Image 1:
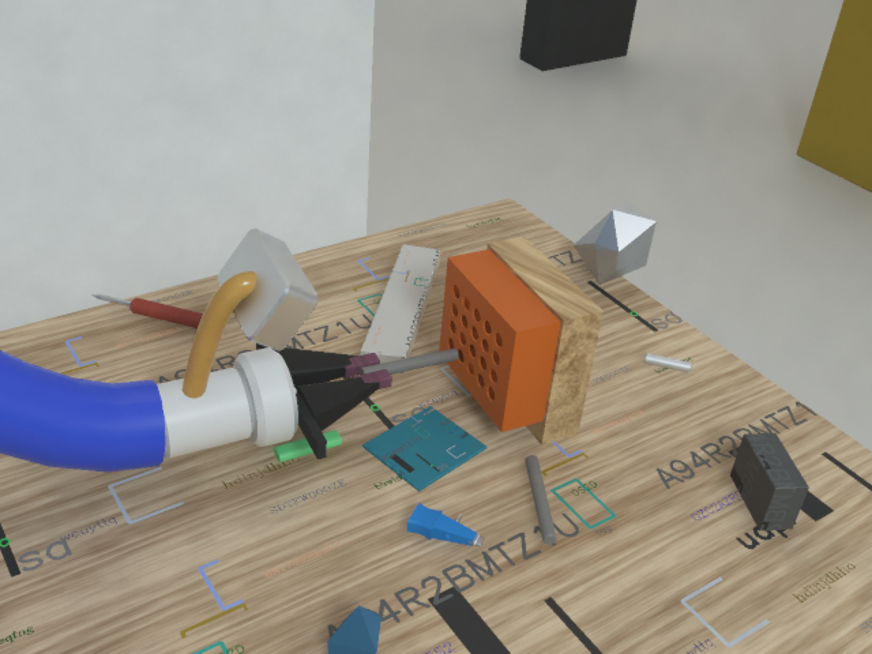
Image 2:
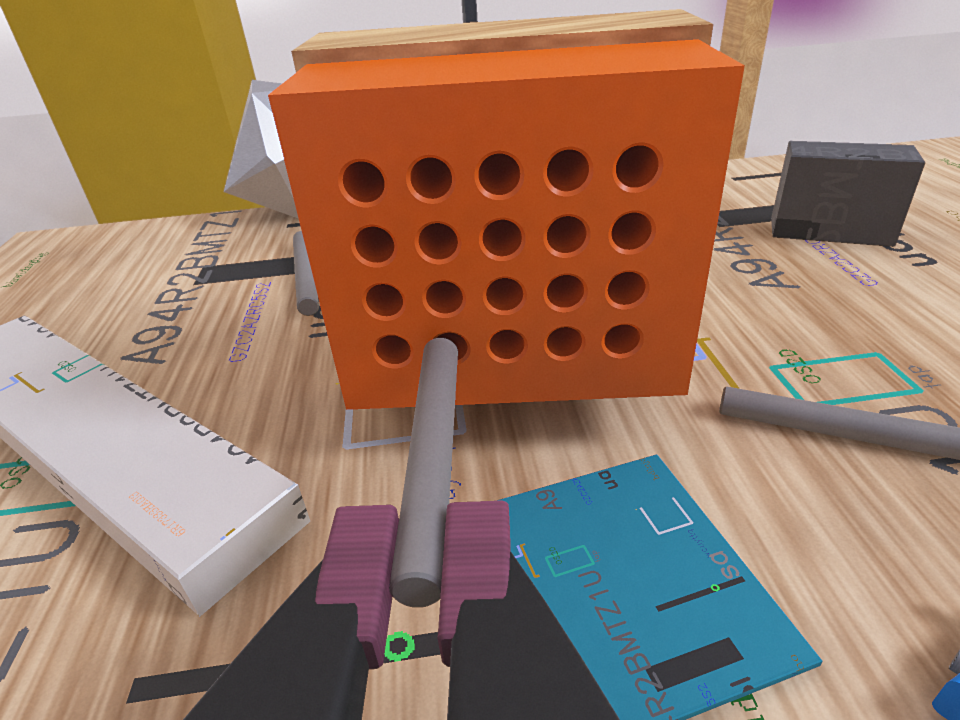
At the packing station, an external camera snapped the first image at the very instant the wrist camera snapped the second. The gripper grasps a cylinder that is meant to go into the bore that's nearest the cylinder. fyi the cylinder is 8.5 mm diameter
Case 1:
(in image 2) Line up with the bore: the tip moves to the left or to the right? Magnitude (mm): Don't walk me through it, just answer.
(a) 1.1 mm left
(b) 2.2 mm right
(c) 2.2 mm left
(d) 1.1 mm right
b

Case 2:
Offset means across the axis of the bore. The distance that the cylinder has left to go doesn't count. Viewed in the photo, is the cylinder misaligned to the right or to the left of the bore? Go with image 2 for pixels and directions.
Left

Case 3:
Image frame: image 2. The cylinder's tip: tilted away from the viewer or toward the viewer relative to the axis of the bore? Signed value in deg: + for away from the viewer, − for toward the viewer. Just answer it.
2.5

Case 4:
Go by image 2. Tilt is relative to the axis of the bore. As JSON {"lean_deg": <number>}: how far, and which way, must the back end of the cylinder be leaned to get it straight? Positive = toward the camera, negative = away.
{"lean_deg": -2.5}
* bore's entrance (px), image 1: (460, 356)
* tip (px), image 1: (456, 354)
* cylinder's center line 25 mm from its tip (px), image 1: (423, 361)
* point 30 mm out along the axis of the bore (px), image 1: (420, 365)
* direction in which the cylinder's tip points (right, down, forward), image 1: [0.89, -0.17, 0.43]
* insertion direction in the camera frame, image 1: [0.89, -0.20, 0.40]
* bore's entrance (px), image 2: (449, 349)
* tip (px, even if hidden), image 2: (440, 351)
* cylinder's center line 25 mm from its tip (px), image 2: (434, 413)
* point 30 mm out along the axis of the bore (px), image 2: (442, 428)
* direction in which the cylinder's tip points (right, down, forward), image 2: [-0.01, -0.55, 0.83]
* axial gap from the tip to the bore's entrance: 2.2 mm
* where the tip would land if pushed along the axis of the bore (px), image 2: (441, 346)
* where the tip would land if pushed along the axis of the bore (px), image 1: (458, 353)
